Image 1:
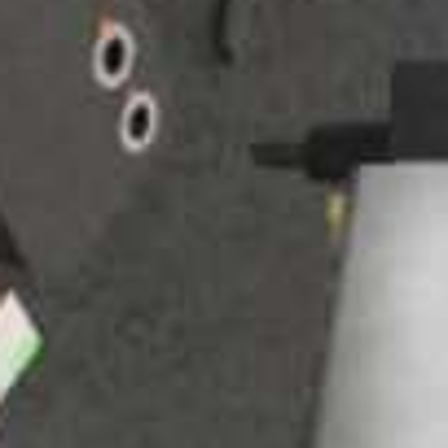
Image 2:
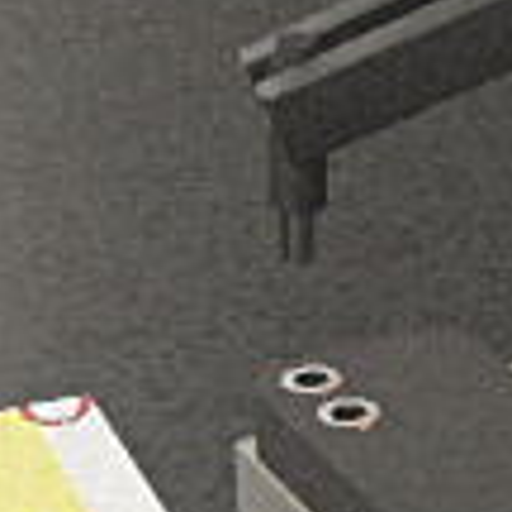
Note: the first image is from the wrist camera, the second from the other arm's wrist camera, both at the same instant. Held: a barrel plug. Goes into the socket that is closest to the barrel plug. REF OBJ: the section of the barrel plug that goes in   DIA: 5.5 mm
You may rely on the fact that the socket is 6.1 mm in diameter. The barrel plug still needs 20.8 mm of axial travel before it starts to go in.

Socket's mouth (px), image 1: [139, 122]
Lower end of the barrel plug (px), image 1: [256, 150]
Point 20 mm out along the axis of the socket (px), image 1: [246, 145]
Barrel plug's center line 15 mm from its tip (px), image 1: [343, 153]
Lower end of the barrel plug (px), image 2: [298, 260]
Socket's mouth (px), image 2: [311, 379]
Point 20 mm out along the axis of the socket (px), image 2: [307, 267]
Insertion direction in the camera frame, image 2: [0.00, 0.92, 0.40]
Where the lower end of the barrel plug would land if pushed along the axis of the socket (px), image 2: [302, 376]
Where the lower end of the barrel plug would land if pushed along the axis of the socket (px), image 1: [144, 126]
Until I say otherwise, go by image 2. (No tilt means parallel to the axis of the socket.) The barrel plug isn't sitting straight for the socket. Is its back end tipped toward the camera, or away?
Toward
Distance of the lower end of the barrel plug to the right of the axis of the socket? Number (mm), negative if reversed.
-1.5
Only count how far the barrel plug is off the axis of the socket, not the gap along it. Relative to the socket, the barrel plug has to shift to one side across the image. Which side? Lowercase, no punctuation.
right
